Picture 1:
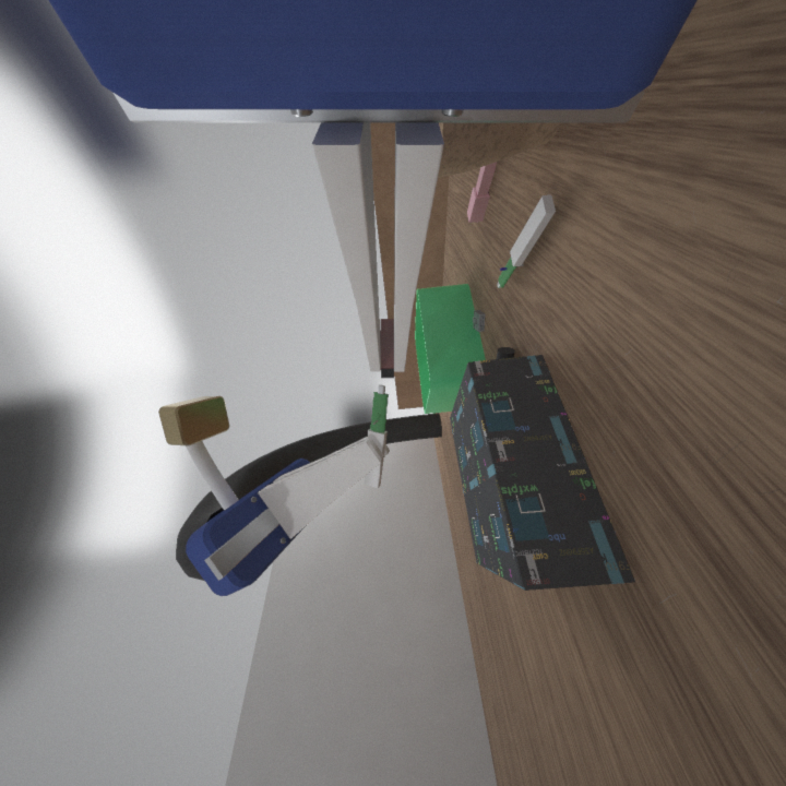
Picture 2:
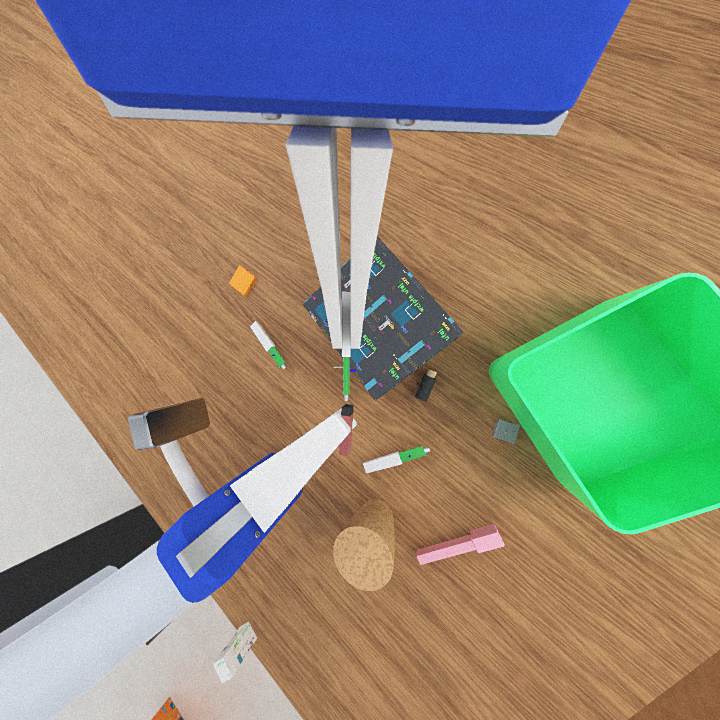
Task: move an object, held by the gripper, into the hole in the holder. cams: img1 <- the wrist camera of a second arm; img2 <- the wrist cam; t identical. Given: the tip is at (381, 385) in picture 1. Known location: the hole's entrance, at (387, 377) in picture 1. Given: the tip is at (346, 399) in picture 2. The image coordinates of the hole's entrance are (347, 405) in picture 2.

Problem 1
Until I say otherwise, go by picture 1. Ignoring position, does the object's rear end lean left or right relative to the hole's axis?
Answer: left
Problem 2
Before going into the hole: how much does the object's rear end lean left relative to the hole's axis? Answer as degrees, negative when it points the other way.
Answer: 6
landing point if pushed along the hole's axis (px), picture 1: (381, 377)
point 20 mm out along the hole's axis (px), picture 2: (349, 379)
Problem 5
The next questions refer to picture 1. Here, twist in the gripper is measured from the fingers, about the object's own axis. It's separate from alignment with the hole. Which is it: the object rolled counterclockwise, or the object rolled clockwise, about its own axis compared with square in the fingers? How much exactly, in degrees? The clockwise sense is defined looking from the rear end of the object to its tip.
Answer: Can't tell exactly from this view: probably between 14° clockwise and 23° counterclockwise. I'd look again from closer, or from another side.
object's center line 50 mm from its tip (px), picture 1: (375, 452)
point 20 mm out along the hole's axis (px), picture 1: (387, 405)
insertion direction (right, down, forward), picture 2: [-0.06, 0.99, 0.10]
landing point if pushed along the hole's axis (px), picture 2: (345, 407)
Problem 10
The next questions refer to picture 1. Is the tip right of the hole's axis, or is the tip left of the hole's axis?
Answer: left
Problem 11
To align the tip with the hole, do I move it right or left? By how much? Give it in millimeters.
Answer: right, 4 mm
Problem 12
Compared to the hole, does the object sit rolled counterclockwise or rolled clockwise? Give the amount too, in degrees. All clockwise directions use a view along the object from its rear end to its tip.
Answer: Can't tell exactly from this view: probably between 0° and 37° counterclockwise. A closer look or another angle would help.
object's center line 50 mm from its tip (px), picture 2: (346, 332)
